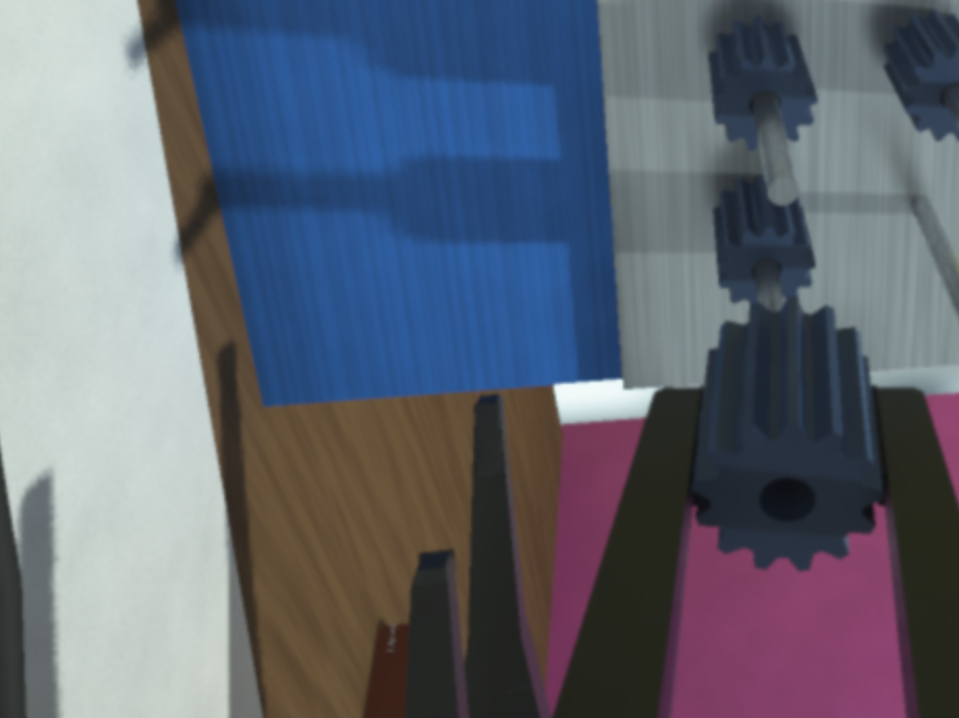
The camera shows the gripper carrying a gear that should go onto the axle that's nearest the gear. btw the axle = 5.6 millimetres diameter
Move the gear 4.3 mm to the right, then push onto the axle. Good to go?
Not yet. Swing the gear's back end 6° to the right, pivoting on its leading end. Then make that move, and guide it straight on.

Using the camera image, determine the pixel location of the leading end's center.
[787, 364]

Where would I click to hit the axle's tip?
[783, 191]

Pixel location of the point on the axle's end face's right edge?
[798, 188]

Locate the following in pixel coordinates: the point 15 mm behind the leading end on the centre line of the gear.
[787, 445]

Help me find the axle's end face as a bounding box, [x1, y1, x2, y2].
[767, 177, 798, 205]

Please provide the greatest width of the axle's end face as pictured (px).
31

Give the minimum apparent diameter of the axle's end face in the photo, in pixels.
27

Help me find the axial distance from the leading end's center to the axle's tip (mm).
44.5

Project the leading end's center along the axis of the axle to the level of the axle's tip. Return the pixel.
[759, 197]
